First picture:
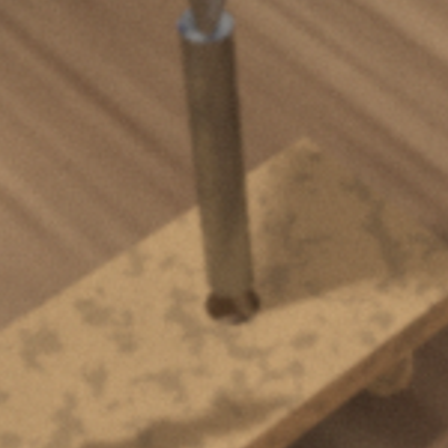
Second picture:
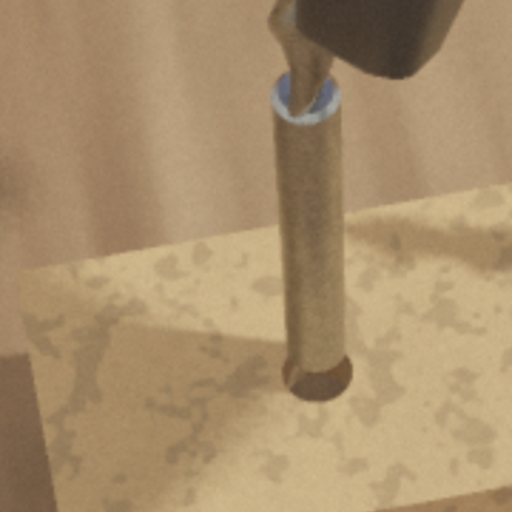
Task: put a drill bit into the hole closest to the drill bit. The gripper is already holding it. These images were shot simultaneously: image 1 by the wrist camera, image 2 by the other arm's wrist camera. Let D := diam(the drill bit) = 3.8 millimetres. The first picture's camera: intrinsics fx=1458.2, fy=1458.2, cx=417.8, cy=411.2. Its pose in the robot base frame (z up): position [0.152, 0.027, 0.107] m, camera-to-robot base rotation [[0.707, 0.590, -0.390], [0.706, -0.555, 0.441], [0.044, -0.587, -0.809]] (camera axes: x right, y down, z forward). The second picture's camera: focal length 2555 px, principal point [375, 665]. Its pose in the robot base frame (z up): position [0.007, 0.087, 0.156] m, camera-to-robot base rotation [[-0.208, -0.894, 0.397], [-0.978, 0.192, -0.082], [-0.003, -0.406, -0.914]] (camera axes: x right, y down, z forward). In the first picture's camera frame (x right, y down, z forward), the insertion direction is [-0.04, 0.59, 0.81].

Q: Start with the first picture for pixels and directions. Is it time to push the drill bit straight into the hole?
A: Yes. It's lined up and straight, so guide it straight in.
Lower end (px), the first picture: [230, 282]
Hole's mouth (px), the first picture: [232, 304]
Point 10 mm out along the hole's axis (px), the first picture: [224, 220]
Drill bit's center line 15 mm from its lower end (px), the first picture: [217, 146]
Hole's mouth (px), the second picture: [317, 372]
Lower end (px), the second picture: [316, 349]
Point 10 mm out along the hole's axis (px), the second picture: [313, 286]
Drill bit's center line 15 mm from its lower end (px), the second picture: [310, 213]
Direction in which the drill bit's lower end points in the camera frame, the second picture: [0.00, 0.40, 0.91]
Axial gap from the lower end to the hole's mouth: 3 mm
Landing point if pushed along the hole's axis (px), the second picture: [317, 371]
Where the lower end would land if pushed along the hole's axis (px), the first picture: [232, 304]
